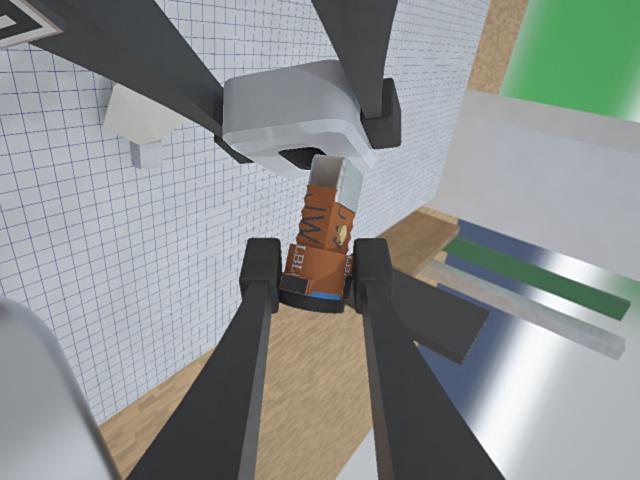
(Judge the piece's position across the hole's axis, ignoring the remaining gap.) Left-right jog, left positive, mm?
9 mm

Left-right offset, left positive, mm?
-9 mm

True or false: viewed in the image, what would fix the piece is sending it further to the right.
False

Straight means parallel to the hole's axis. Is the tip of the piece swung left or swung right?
It's swung right.

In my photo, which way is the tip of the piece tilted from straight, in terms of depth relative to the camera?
Toward the camera

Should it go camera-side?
No.
